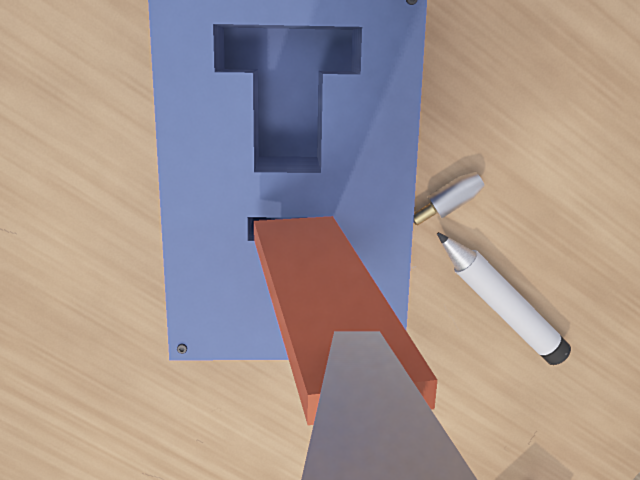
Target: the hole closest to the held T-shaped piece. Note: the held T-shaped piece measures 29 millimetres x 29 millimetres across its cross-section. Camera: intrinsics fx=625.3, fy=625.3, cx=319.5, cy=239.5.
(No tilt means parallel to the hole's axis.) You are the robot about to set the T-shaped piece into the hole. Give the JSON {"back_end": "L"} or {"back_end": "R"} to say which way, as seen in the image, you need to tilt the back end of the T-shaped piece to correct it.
{"back_end": "L"}
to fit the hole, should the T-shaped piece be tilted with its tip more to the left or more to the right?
right
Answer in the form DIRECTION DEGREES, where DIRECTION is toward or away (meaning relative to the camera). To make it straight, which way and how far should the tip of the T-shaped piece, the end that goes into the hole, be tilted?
away 6
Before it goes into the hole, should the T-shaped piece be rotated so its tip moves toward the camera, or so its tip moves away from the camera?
It should be rotated so its tip moves away from the camera.
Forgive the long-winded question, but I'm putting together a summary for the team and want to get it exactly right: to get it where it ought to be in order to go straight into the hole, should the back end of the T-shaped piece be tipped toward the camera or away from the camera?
Toward
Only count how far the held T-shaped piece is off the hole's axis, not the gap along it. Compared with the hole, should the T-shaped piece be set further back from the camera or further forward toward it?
Further back
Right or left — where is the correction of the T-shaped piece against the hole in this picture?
Left
